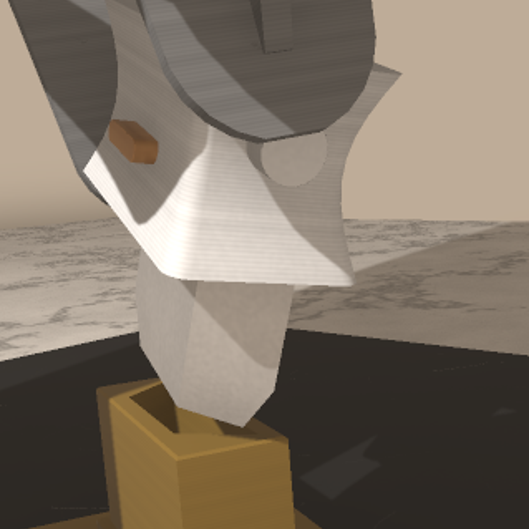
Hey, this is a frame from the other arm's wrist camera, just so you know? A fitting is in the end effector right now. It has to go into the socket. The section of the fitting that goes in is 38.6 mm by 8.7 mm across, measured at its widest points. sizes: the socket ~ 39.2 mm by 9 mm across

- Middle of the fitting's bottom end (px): (182, 374)
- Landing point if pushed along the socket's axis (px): (186, 423)
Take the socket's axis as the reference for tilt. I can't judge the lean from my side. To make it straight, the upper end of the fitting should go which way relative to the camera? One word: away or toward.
away
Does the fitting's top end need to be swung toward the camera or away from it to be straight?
The top end needs to be swung away from the camera.
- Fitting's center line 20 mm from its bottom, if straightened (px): (167, 225)
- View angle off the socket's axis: 75.7 deg
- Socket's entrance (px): (179, 408)
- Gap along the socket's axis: 6.9 mm
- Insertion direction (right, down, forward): [0.07, 0.98, 0.17]
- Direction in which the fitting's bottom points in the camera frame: [-0.18, 0.92, 0.35]
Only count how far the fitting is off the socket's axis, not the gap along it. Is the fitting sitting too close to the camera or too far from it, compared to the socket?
Too close
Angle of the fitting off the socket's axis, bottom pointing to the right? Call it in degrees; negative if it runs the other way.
-13.1
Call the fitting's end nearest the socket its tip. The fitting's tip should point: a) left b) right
b
